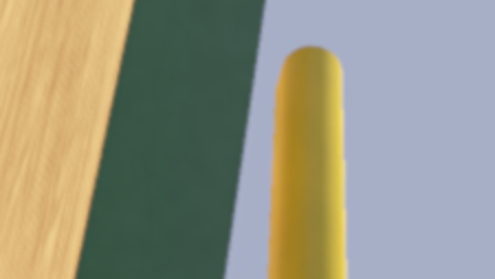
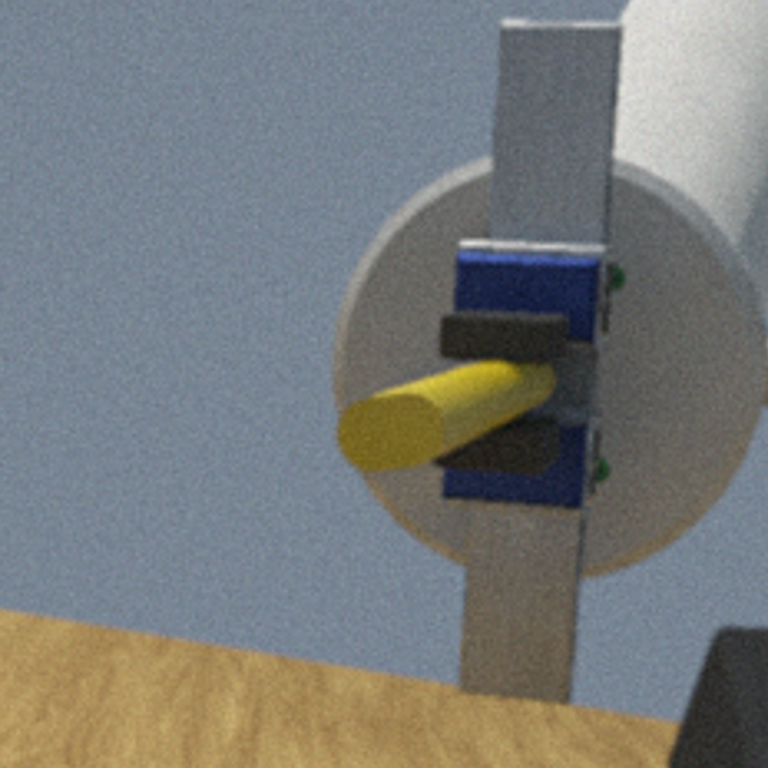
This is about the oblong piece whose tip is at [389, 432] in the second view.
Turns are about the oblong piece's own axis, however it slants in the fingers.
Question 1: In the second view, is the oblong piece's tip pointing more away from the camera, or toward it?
Toward
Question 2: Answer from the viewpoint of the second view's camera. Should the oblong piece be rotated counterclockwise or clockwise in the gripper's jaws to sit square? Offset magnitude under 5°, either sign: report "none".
Clockwise
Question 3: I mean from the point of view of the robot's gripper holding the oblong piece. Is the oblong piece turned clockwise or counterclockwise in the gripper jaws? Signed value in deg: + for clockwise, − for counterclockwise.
12
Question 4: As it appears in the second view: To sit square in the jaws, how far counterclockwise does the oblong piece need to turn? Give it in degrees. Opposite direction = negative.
-12
